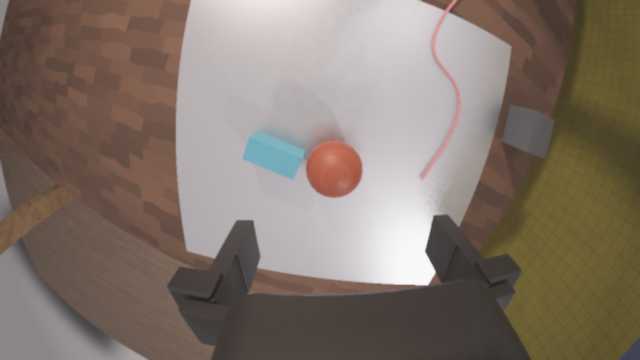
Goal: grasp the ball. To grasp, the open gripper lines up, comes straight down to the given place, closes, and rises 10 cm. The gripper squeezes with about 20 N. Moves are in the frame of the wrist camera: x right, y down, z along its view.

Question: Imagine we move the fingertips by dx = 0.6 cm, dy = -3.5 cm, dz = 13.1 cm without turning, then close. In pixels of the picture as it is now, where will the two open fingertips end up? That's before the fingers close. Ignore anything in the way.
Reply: (296, 173) and (378, 172)

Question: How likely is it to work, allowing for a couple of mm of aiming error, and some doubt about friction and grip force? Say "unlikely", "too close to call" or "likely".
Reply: likely
